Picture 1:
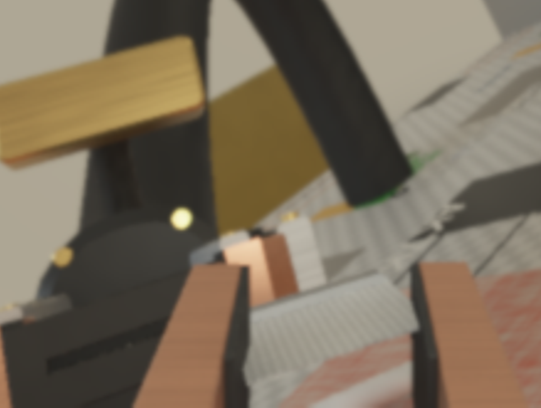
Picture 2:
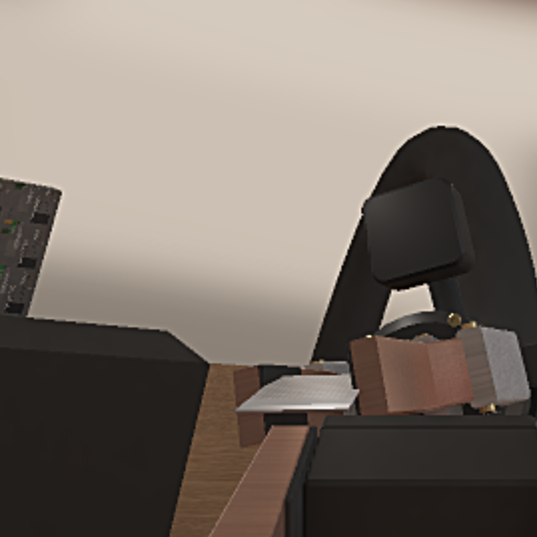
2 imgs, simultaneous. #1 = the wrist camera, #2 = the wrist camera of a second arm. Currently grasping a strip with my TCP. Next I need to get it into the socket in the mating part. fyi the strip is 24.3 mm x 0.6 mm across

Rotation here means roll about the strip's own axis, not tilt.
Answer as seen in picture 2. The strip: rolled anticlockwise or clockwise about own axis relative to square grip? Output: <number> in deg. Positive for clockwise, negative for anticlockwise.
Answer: 13.5
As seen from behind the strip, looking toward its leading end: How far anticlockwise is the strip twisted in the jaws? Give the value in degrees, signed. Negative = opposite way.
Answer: 13.5
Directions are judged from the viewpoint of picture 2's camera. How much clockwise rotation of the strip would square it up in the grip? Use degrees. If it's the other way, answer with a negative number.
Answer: -13.5
